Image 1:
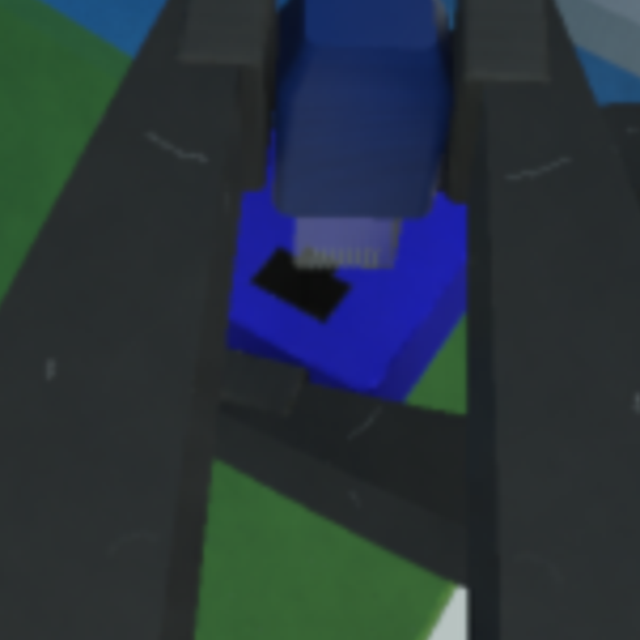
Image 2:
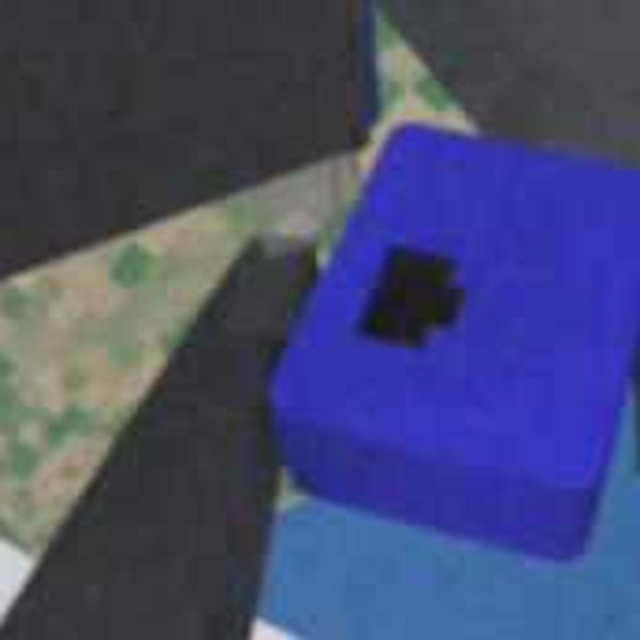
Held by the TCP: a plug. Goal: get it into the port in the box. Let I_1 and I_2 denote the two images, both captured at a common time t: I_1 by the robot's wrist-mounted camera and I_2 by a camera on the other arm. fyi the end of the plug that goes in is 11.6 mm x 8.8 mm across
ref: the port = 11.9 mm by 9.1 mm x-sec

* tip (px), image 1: (343, 244)
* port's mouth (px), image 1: (301, 284)
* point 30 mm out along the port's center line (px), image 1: (294, 149)
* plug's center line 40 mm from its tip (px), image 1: (369, 13)
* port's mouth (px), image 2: (405, 295)
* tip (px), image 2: (291, 194)
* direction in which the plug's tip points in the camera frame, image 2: [-0.03, 0.63, 0.77]
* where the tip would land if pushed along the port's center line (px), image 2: (319, 361)
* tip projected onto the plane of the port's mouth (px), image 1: (343, 349)

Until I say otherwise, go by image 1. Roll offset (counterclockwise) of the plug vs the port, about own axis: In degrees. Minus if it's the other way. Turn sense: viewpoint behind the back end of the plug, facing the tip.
33.5

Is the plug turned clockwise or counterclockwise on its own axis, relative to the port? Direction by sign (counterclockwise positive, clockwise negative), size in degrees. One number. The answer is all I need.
33.5

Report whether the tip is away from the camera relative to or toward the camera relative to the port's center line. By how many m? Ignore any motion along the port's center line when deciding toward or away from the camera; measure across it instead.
toward, 0.0105 m

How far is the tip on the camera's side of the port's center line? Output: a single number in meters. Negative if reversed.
0.0105

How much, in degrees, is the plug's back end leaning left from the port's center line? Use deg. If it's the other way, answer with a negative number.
-3.6

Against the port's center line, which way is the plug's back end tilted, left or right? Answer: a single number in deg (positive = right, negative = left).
3.6
